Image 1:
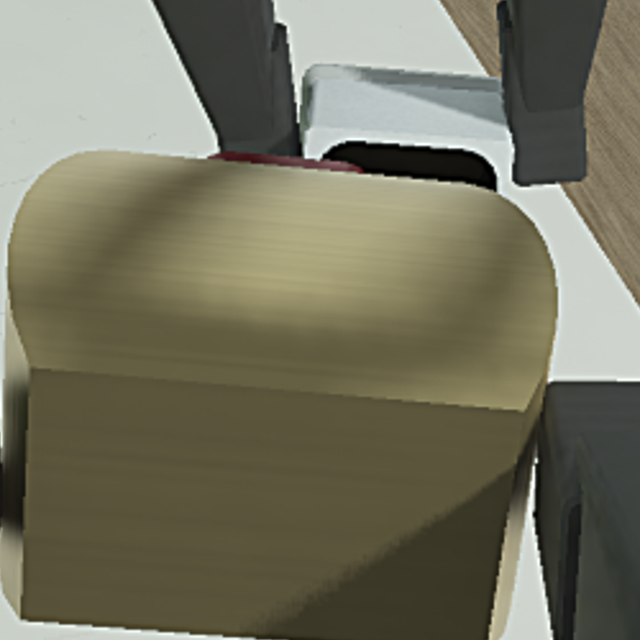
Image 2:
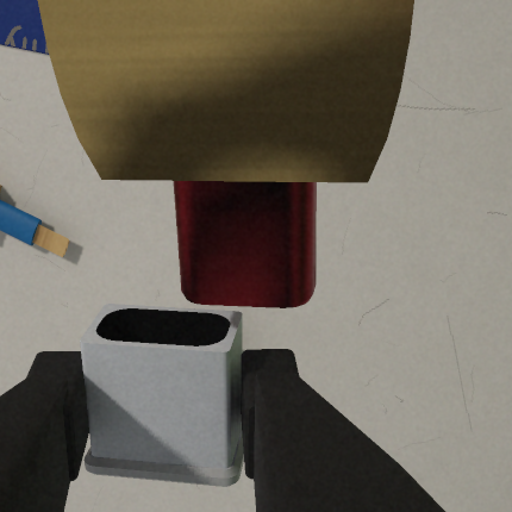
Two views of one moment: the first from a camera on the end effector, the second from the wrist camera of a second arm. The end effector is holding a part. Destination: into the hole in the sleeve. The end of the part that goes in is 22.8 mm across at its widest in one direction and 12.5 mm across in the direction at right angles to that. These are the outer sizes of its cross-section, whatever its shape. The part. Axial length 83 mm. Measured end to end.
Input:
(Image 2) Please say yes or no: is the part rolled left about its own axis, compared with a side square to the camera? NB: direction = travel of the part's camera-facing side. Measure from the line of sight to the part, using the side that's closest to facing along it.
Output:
yes
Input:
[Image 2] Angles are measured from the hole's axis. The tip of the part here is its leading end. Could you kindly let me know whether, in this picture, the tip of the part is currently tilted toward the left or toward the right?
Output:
The tip is tilted toward the right.
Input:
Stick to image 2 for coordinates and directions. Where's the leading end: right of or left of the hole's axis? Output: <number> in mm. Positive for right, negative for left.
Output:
15.2
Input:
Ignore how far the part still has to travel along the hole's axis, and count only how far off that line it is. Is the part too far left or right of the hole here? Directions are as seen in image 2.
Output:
right
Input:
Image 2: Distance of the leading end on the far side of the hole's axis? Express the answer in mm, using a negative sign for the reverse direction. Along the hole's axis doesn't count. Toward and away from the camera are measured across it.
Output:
-3.5
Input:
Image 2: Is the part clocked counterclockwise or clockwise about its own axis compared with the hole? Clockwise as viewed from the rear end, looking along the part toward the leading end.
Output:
clockwise
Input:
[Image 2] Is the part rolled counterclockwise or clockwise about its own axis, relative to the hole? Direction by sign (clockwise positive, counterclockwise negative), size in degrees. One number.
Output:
2
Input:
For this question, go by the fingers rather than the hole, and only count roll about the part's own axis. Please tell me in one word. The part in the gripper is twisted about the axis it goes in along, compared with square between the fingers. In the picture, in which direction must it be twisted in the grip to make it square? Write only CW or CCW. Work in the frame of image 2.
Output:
CCW
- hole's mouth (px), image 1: [405, 195]
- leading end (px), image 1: [282, 202]
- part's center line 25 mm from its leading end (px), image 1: [278, 272]
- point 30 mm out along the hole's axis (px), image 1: [409, 277]
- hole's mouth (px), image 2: [163, 326]
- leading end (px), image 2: [248, 292]
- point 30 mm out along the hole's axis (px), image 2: [154, 162]
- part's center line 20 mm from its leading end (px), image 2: [245, 178]
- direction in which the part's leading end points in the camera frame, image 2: [0.05, 0.89, 0.46]
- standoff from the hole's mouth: 7.9 mm
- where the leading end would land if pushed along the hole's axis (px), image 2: [248, 333]
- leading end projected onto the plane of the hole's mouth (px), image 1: [285, 182]
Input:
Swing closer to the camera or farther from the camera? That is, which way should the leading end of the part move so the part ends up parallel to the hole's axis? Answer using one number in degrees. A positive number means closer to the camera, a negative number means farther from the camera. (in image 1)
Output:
0
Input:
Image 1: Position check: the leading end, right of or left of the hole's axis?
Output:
left
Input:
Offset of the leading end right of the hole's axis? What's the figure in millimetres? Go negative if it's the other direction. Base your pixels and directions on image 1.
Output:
-15.6
